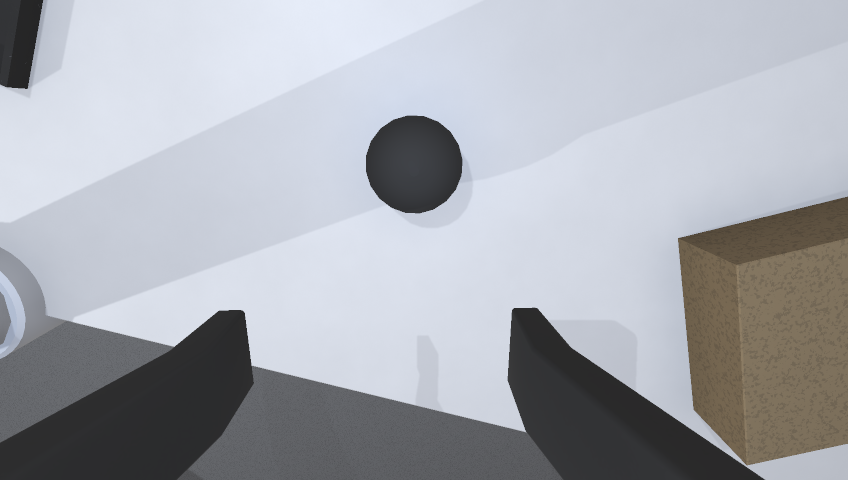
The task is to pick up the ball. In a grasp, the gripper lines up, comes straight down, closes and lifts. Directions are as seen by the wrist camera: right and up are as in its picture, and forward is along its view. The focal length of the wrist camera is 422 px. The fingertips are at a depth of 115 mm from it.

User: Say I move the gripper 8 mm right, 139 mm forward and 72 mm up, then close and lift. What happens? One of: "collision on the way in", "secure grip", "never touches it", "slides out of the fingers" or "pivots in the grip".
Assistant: secure grip
